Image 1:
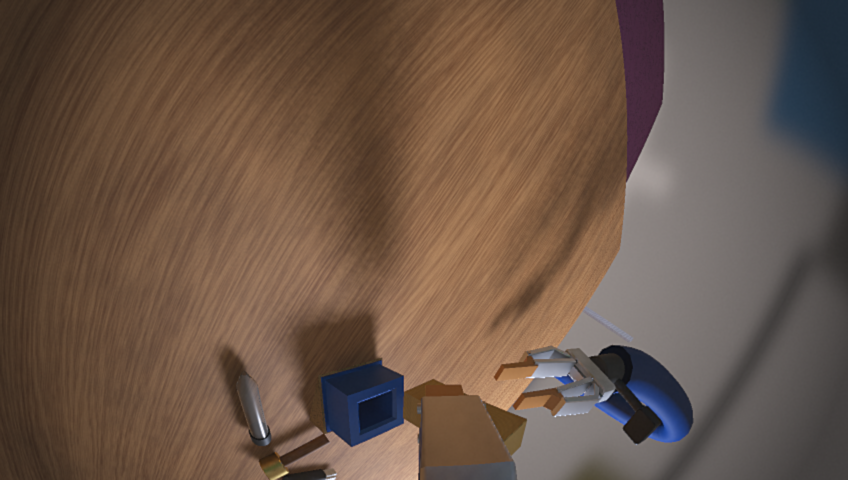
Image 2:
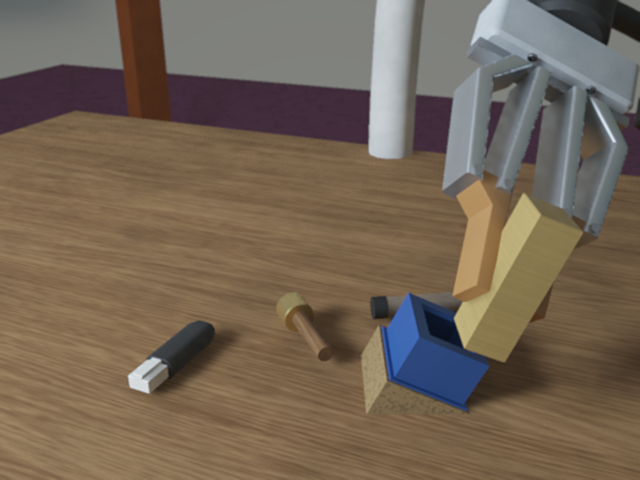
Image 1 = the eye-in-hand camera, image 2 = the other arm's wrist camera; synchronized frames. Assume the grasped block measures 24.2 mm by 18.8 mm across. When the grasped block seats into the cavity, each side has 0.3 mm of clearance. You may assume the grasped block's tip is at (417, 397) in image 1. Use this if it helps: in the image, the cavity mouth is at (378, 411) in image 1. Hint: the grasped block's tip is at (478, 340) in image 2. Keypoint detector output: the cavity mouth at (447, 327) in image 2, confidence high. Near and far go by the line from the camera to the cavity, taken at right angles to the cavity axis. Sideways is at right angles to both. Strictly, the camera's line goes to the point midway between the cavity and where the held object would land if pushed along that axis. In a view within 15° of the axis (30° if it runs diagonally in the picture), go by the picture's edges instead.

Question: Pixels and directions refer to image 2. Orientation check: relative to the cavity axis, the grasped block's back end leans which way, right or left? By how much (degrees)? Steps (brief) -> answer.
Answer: Leading end at (478, 340)
50 mm back along its center line: (534, 243)
If it were straight, that would be at (540, 245)
The difference has a component of 6.7 px left
At about 2.55 px/mm, that's 6.7 / 2.55 = 2.6 mm
Its back end leans asin(2.6 / 50) = 3° that way, so its leading end points right
=> left, 3 degrees

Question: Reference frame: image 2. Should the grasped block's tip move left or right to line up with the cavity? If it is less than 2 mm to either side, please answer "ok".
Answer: left

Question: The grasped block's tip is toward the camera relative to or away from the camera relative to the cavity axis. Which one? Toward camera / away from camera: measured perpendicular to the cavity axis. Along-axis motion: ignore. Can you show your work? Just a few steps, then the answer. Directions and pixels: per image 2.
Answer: Image 2: leading end at (478, 340), cavity at (447, 327)
Image 1: leading end at (417, 397), cavity at (378, 411)
Let g be the gap along the axis, d the offset away from image 2's camera, and s the offset to the right in image 2
s ≈ 14.4 mm
In image 2 it looks 2.5 mm out along the axis: 0.92 g + 0.39 d - 0.01 s = 2.5
In image 1 it looks 15.2 mm out along the axis: 0.75 g - 0.63 d - 0.23 s = 15.2
Solving: g = 10.2 mm, d = -17.3 mm
=> toward
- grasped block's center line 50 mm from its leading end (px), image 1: (488, 433)
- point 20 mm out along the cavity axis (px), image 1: (402, 425)
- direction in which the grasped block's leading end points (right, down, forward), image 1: [-0.72, -0.09, 0.68]
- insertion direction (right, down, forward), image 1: [-0.73, -0.03, 0.69]
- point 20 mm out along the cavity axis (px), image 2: (468, 293)
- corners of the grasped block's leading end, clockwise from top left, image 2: (454, 319), (490, 332), (502, 362), (464, 348)
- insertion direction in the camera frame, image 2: [-0.42, 0.83, 0.37]
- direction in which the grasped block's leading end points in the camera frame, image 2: [-0.37, 0.85, 0.38]
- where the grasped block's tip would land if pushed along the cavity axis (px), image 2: (466, 358)
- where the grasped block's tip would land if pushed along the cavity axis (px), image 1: (405, 392)
